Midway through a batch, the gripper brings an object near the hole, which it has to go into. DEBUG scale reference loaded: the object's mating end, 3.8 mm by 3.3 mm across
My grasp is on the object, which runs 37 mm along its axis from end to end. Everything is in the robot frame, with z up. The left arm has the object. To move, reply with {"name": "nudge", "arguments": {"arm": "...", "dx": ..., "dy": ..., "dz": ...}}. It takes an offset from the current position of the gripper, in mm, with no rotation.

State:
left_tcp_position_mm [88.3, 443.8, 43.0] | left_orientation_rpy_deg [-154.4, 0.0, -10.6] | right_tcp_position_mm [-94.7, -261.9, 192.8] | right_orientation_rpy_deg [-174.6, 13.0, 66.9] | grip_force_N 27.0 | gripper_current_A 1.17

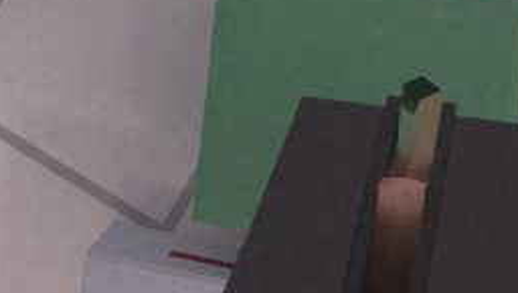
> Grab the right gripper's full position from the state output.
[-94.7, -261.9, 192.8]
